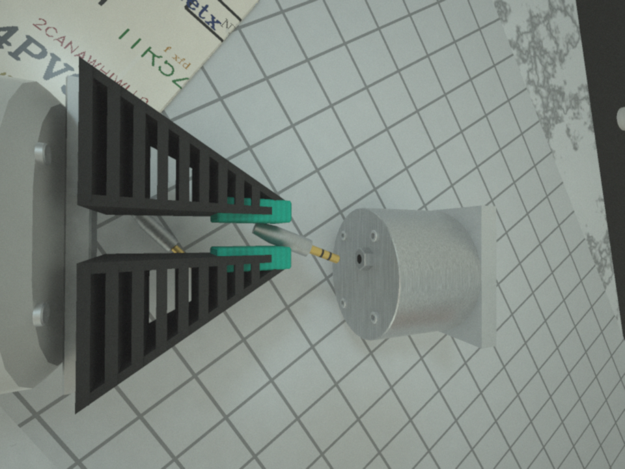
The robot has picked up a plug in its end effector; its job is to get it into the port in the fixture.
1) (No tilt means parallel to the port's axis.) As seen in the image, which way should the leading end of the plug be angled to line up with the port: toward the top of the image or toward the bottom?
top
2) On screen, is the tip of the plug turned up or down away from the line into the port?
down
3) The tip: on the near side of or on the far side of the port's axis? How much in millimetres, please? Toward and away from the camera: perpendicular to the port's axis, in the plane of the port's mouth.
near side, 2.8 mm
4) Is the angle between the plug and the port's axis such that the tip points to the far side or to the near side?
far side
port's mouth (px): (359, 259)
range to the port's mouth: 13.0 cm
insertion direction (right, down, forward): [0.93, 0.01, 0.36]
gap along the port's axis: 11.3 mm
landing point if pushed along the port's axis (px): (362, 259)
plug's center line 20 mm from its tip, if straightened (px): (290, 261)
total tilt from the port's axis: 20°
